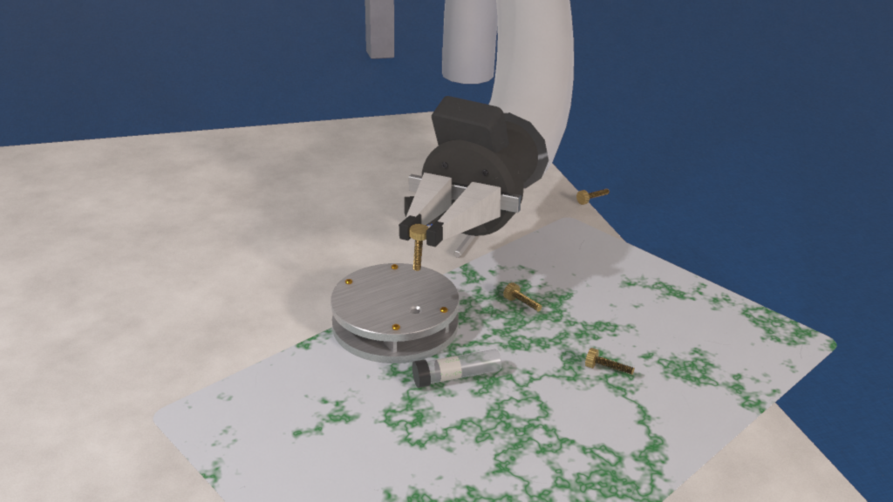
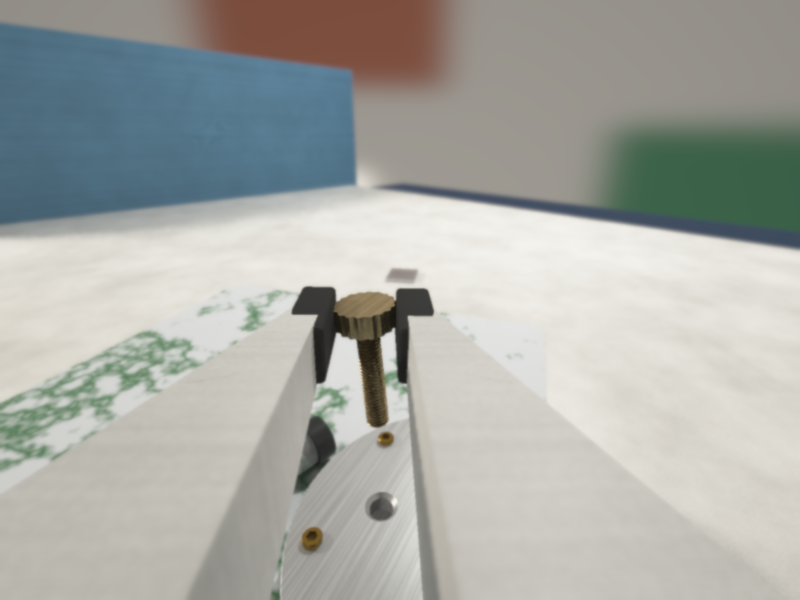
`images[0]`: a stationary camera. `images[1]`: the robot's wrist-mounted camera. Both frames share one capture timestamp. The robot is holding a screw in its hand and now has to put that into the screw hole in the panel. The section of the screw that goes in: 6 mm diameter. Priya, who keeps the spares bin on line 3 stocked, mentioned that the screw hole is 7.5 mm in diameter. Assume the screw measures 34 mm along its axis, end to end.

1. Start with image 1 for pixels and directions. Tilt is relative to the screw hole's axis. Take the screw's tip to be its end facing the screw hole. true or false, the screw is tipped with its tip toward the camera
false
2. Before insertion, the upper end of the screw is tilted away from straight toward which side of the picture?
Right
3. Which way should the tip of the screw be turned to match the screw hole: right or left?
Right
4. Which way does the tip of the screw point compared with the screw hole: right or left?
Left
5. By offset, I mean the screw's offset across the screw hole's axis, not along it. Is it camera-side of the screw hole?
No.
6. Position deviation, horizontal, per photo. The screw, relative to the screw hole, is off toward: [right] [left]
Right
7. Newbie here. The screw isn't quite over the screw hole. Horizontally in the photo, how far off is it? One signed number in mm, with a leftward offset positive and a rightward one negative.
-1.0 mm
